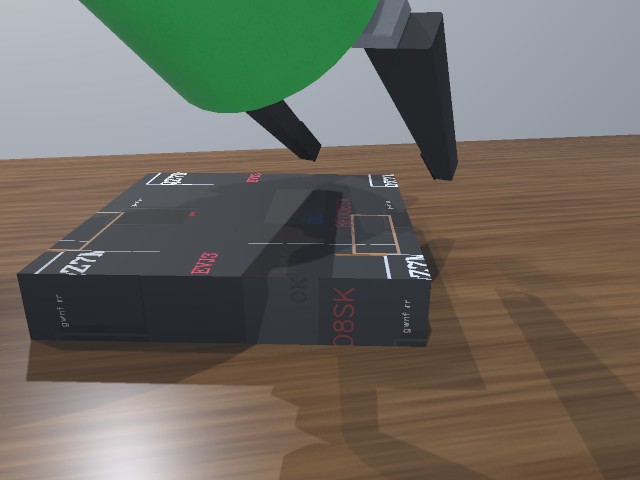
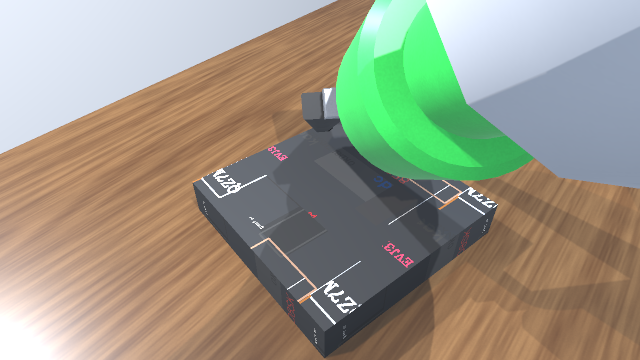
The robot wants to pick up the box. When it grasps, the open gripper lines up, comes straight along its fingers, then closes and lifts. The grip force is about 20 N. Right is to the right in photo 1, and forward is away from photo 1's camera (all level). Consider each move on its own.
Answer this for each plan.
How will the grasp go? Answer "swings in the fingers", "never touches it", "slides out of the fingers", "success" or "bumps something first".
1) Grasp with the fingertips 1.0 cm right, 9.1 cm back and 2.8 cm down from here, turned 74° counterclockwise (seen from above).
slides out of the fingers
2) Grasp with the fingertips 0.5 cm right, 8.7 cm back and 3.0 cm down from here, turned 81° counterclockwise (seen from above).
slides out of the fingers
